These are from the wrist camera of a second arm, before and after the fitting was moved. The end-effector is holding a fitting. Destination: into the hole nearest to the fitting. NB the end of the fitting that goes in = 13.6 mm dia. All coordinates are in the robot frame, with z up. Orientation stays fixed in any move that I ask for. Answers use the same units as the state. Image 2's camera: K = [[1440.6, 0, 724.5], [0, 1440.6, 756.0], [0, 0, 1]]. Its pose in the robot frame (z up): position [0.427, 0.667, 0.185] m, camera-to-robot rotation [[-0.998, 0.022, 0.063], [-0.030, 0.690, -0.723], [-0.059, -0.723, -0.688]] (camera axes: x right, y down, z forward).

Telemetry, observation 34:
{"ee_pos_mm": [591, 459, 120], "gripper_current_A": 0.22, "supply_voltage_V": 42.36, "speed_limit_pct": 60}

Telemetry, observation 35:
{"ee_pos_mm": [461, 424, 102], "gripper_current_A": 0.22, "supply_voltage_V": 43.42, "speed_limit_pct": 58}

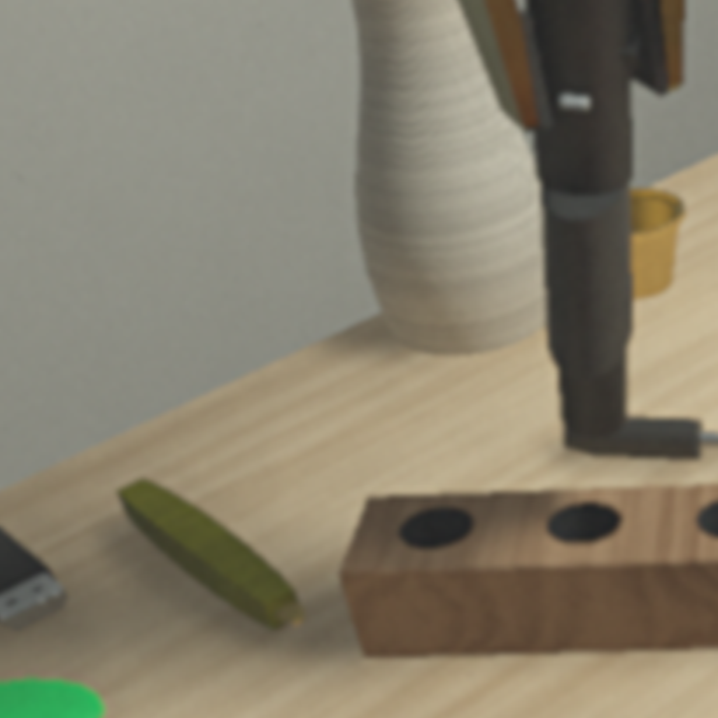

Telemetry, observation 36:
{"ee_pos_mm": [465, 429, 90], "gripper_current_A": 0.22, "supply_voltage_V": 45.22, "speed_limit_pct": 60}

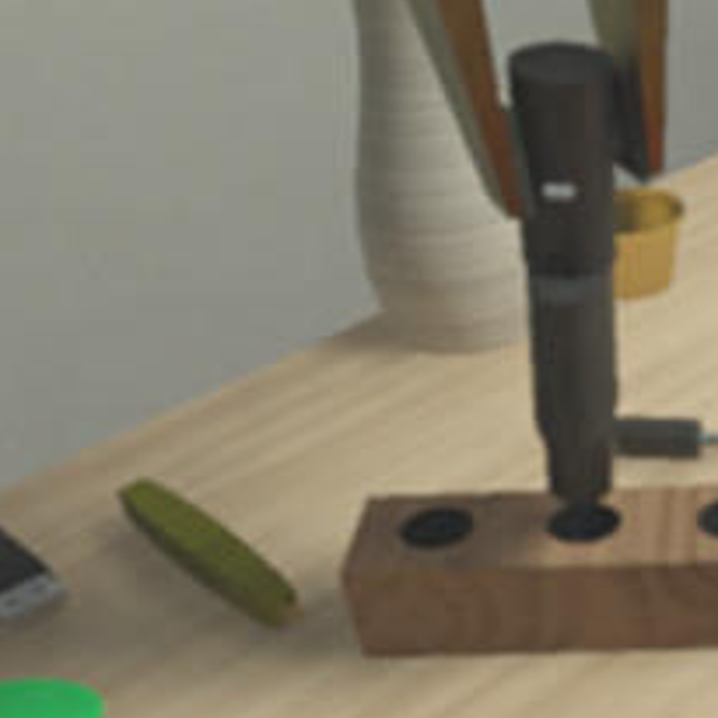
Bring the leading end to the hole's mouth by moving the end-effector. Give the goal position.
[465, 431, 83]
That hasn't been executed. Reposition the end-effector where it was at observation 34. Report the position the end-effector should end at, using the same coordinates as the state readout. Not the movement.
[591, 459, 120]
